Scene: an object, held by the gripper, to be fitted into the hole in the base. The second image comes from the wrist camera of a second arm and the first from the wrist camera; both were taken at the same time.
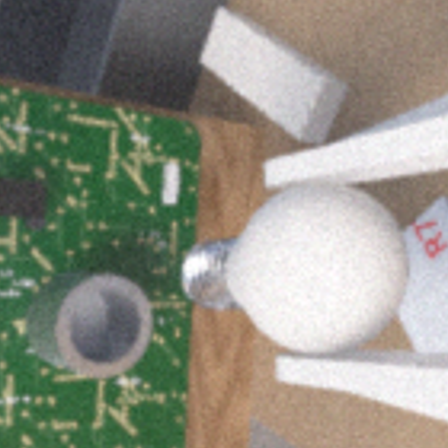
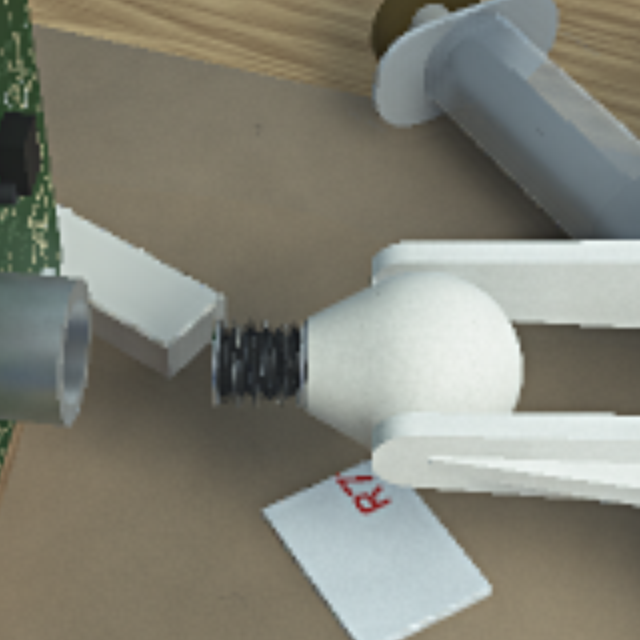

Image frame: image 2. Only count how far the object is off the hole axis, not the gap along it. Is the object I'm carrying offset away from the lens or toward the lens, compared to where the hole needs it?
It's offset away from the lens.
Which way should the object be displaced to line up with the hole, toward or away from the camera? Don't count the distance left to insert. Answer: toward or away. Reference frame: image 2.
toward
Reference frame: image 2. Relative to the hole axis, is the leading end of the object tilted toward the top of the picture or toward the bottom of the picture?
down
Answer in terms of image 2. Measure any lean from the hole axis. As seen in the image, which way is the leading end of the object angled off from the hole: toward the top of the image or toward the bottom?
bottom
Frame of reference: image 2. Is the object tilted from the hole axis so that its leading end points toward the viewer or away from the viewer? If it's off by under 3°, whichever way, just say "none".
toward
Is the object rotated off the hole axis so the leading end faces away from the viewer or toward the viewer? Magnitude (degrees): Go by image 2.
toward, 5°
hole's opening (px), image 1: [106, 326]
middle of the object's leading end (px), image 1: [210, 274]
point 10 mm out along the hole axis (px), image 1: [131, 332]
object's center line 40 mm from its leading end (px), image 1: [361, 265]
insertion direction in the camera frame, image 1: [-0.68, -0.05, 0.73]
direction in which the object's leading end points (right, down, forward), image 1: [-0.71, 0.05, 0.71]
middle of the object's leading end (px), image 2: [213, 361]
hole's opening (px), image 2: [75, 351]
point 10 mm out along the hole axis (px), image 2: [144, 358]
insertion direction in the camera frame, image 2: [-0.99, -0.08, 0.14]
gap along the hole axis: 17 mm
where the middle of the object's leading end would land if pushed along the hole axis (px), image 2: [99, 351]
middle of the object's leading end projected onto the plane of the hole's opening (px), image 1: [163, 270]
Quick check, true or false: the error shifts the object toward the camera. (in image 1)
False
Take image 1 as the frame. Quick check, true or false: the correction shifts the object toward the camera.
True
